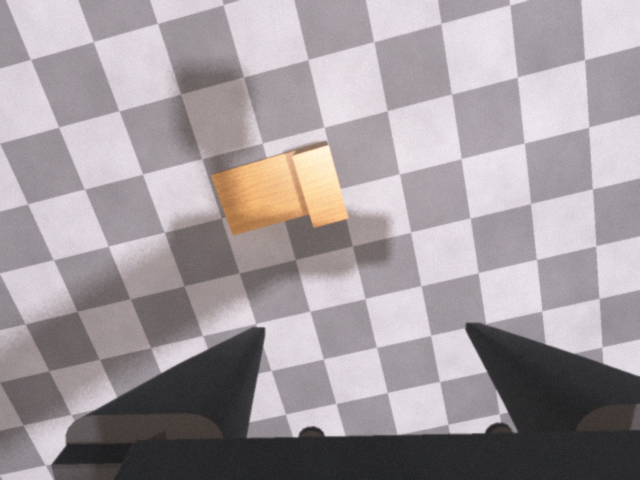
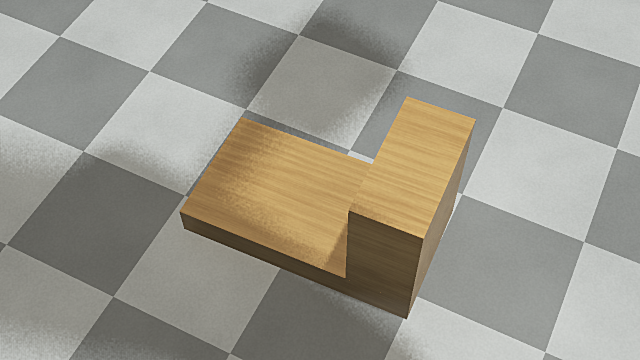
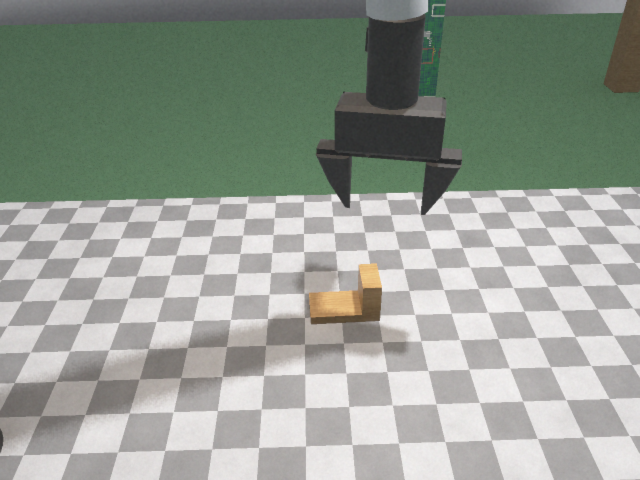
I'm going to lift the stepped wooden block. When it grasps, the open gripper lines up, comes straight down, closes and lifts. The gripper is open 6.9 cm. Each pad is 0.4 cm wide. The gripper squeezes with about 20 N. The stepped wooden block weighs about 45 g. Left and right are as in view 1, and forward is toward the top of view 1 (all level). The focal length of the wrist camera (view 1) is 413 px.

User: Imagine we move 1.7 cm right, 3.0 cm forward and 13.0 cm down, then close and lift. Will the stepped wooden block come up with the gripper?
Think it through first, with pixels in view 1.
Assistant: Open fingertips: (316, 185) and (426, 182)
Their height above the table: 2.9 cm
Way in: a finger hits the stepped wooden block at (314, 188).
Answer: No

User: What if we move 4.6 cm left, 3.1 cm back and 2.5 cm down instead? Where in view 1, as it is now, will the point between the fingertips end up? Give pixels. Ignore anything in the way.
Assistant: (249, 364)

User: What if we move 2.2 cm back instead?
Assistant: (363, 383)

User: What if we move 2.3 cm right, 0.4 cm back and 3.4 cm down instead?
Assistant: (410, 298)

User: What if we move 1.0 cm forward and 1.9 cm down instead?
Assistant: (360, 281)
